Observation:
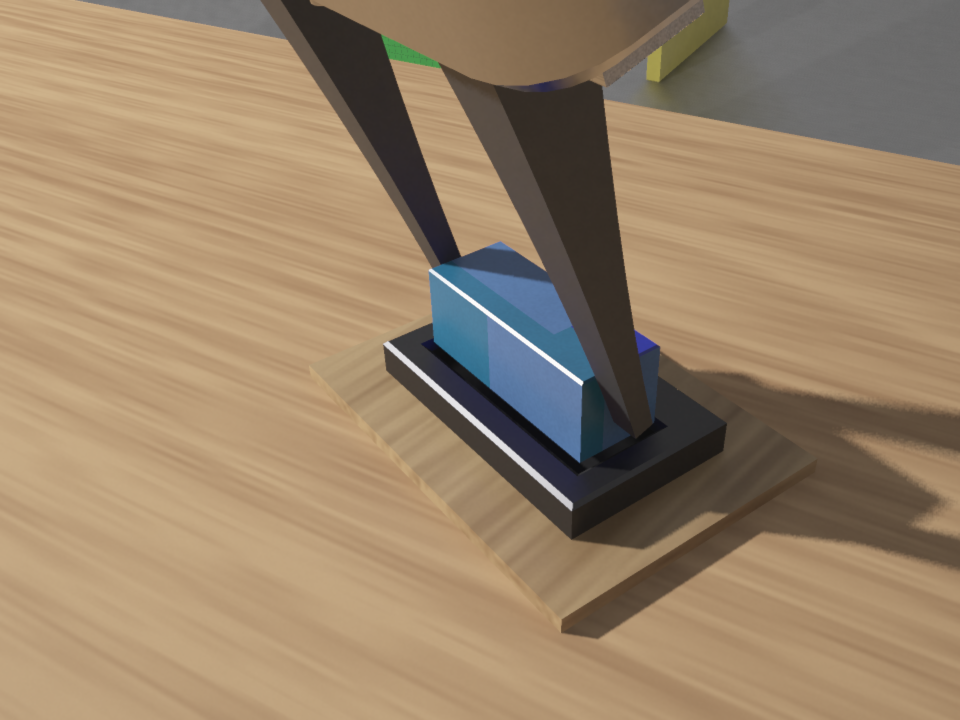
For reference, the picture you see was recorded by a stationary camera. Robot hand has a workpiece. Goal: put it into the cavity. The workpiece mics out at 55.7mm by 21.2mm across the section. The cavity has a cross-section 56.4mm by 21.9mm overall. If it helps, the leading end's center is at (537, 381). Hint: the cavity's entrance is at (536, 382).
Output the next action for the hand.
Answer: It's lined up and straight, so slide it straight in.
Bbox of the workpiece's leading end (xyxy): [437, 314, 650, 462]
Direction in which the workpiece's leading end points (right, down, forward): [0.04, 0.80, 0.60]
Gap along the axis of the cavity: 0.2 mm
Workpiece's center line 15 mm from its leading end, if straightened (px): (537, 328)
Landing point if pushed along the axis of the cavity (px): (537, 382)
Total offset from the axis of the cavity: 0.3 mm
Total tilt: 0°
